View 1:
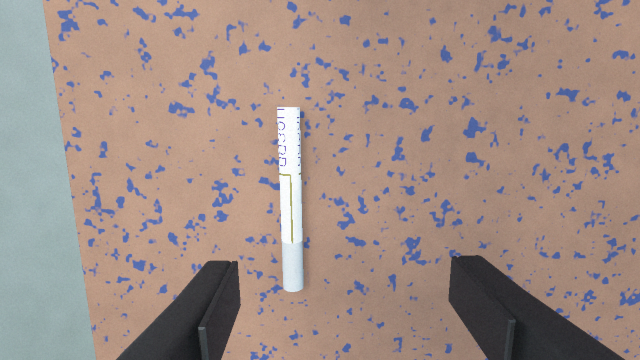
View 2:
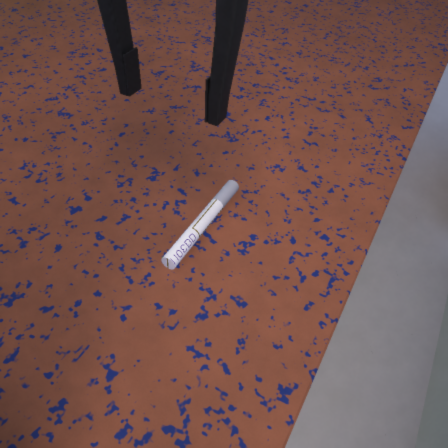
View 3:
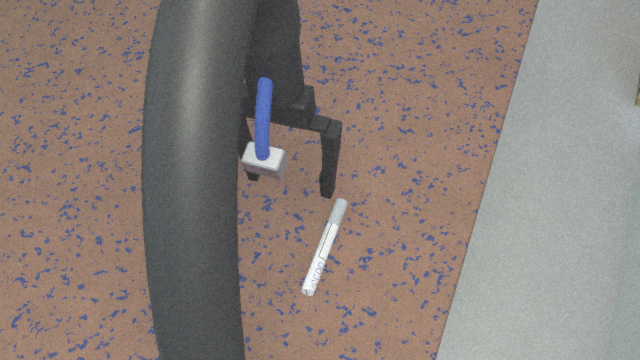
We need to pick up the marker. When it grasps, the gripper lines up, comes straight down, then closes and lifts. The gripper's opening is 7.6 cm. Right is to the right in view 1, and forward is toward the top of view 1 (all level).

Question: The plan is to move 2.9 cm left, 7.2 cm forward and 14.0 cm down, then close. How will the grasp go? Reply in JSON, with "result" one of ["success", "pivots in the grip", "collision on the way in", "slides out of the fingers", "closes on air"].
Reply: {"result": "closes on air"}

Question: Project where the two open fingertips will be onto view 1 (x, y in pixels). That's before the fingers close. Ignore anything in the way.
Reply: (235, 89) and (342, 88)

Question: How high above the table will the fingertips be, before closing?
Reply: 0.5 cm
